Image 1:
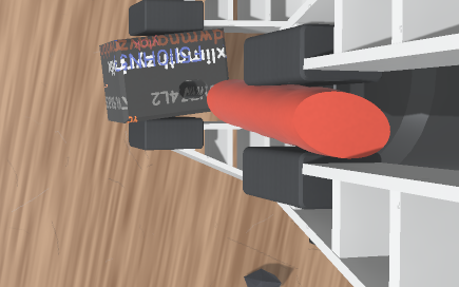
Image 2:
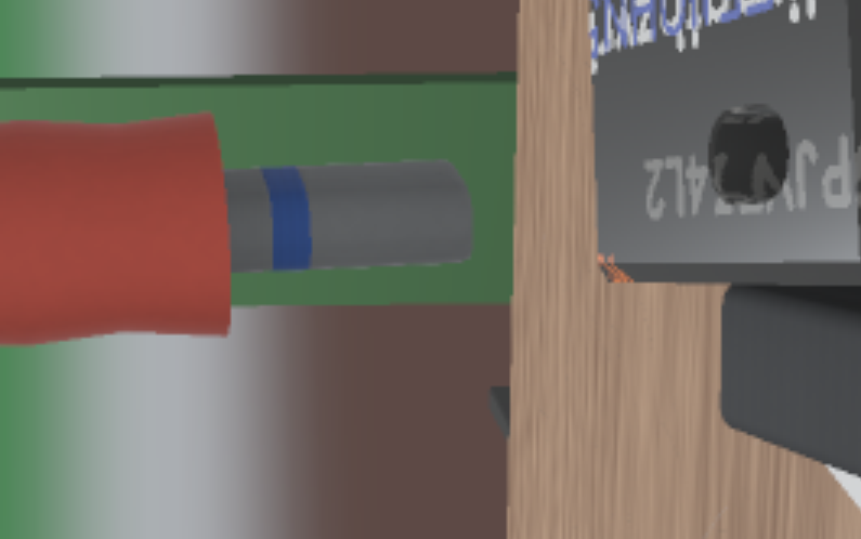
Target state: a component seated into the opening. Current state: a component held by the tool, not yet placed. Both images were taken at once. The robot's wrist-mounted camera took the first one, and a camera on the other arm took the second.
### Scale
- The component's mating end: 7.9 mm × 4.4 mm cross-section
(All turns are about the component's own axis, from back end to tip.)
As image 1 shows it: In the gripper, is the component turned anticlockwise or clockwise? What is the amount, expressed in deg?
Clockwise, 14°
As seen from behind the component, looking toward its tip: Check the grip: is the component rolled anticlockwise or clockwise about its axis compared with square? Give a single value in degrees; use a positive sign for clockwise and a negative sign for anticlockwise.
14
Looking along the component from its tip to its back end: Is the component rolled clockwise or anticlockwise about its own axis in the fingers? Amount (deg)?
Anticlockwise, 14°
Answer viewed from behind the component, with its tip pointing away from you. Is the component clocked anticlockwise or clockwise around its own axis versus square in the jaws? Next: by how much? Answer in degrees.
Clockwise, 14°
